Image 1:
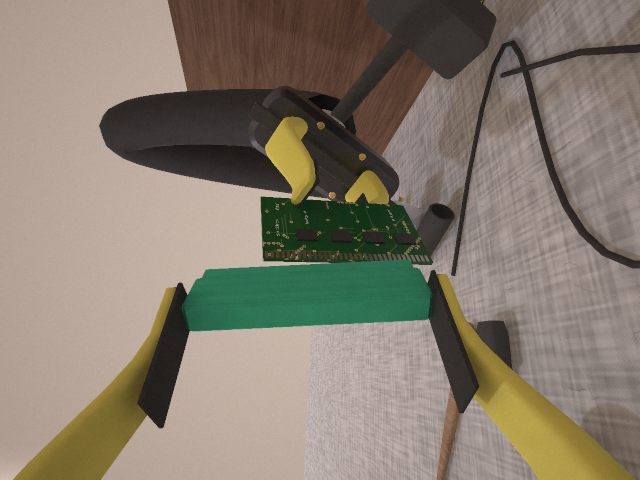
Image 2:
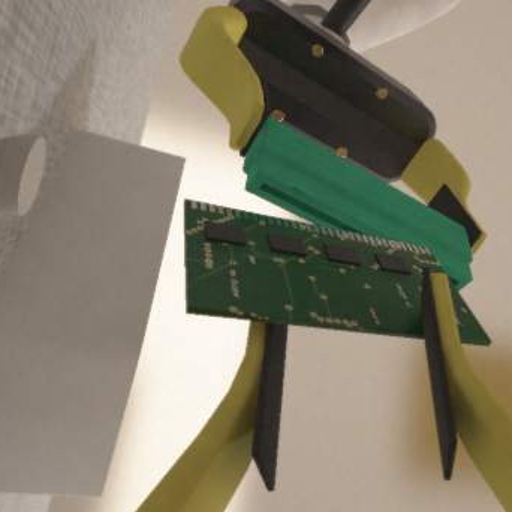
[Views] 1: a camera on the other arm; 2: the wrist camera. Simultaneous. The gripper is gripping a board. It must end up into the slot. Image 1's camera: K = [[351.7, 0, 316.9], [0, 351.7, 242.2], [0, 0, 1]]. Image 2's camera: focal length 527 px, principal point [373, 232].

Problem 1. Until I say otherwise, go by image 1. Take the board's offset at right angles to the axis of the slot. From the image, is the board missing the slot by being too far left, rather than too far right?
No
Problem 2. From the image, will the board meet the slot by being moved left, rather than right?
Yes
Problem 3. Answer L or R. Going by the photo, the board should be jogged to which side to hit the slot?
L
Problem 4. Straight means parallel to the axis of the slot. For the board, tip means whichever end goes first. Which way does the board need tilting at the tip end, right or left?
Left
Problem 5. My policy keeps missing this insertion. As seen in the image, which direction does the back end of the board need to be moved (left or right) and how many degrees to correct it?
Right, 5 degrees
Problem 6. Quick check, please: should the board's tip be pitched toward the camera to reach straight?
Yes
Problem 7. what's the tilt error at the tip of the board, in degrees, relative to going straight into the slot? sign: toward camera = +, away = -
-16°
